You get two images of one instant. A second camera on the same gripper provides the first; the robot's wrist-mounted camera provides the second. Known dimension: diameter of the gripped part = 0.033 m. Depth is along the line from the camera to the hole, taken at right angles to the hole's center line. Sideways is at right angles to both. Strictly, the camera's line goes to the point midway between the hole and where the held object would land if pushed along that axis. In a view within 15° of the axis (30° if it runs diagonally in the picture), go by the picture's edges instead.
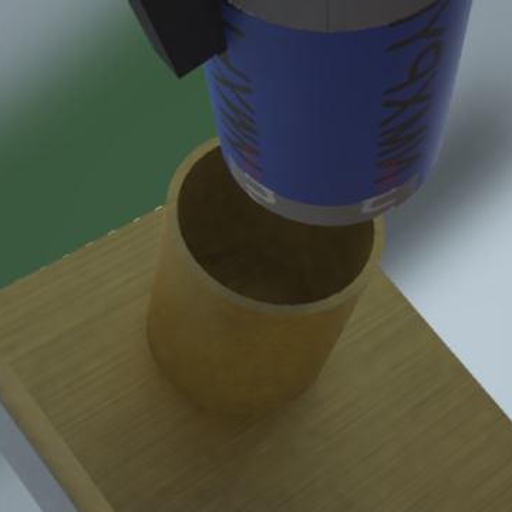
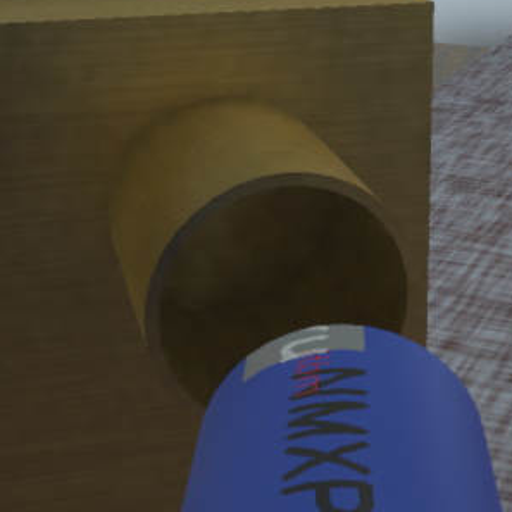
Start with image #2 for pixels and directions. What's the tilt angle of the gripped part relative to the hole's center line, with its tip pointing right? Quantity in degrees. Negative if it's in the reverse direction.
14

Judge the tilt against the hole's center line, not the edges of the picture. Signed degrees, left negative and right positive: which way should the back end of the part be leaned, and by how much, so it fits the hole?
+14°

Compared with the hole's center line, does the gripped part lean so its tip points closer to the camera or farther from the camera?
Farther

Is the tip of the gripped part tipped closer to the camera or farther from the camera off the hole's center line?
Farther

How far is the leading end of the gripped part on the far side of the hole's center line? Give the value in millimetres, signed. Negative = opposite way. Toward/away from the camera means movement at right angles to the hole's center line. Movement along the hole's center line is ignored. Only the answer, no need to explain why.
3.5

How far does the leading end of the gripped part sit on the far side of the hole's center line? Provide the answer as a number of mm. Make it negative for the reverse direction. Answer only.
3.5
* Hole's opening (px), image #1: [277, 217]
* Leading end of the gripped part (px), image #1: [330, 124]
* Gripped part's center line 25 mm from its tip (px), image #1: [331, 20]
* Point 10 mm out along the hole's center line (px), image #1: [289, 183]
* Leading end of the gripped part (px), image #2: [342, 457]
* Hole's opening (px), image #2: [286, 308]
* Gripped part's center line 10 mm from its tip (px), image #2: [342, 506]
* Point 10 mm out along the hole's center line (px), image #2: [305, 339]
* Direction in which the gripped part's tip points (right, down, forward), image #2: [0.00, -0.23, 0.97]
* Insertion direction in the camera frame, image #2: [-0.28, -0.24, 0.93]
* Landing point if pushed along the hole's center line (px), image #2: [276, 340]
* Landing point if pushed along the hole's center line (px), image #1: [287, 239]

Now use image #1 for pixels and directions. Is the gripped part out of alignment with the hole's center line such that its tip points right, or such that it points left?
Right

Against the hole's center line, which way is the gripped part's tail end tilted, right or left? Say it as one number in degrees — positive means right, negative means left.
-10

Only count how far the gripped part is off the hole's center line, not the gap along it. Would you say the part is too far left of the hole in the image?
No
